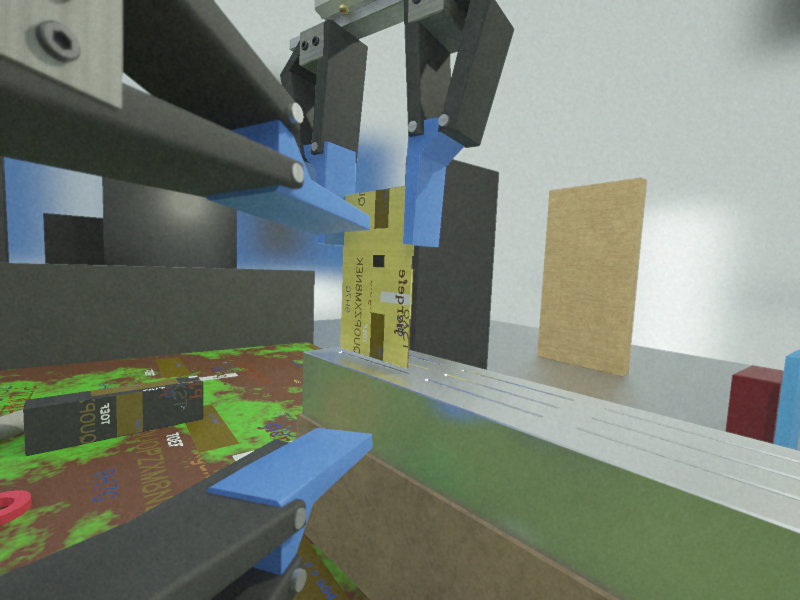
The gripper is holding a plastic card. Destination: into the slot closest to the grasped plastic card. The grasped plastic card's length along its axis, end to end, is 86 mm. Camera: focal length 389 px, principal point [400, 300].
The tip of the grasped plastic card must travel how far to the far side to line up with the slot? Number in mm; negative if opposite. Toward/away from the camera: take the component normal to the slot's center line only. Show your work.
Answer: Lower end at [371, 357], slot at [371, 361]
Gap along the axis ≈ 2.4 mm
Pushed straight in, it lands at [371, 361]
Its miss has a component of 0.0 px to the far side
Scale that way ≈ 0.48 px/mm
Offset = 0.0 / 0.48 = 0.0 mm
=> 0.0

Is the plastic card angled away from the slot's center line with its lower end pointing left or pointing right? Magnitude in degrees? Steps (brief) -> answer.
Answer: Lower end at [371, 357]
50 mm back along its center line: [374, 261]
If it were straight, that would be at [374, 261]
The difference has a component of 0.2 px right
At about 1.95 px/mm, that's 0.2 / 1.95 = 0.1 mm
Its rear end leans asin(0.1 / 50) = 0° that way
=> 0 deg

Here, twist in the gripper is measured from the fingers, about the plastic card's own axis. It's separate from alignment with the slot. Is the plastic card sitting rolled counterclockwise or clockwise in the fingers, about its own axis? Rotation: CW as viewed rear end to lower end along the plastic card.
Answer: clockwise
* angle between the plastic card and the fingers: 0 deg
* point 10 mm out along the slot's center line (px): [371, 343]
